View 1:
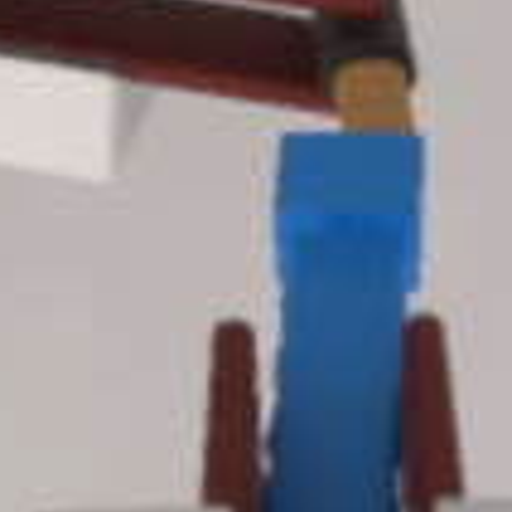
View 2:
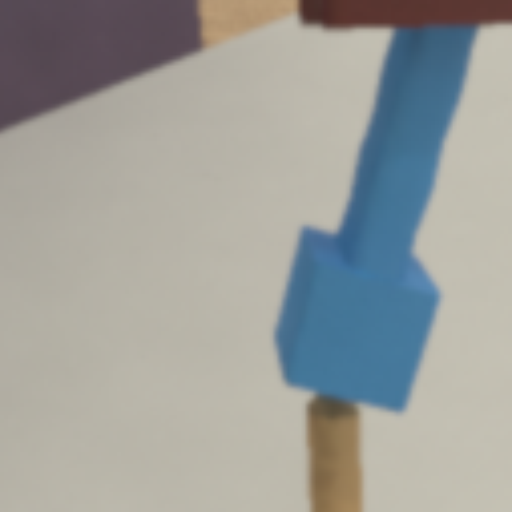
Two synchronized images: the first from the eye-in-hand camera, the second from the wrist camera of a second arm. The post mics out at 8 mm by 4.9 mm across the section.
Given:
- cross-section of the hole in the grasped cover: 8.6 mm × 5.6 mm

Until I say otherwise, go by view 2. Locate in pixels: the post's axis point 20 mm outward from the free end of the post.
[325, 172]

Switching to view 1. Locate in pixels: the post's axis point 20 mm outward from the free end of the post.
[399, 259]

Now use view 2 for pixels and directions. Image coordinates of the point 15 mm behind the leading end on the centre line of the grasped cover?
[383, 211]

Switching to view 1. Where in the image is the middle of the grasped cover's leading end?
[353, 171]

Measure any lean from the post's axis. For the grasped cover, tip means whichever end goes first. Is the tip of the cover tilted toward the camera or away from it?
toward

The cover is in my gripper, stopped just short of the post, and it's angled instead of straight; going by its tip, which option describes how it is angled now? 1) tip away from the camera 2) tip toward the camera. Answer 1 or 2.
2

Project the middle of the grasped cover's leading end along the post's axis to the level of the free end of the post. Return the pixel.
[351, 158]

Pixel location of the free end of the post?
[382, 156]

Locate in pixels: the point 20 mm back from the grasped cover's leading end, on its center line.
[342, 325]

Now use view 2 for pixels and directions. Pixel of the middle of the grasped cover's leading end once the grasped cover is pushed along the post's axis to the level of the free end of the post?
[337, 404]

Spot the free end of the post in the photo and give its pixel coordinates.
[332, 397]

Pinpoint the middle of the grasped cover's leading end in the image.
[336, 375]

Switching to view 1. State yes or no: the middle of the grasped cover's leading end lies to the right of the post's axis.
no

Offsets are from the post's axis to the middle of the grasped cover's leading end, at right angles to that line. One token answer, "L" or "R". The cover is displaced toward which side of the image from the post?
L

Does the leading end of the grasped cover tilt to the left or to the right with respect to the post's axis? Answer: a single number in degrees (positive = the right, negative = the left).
9
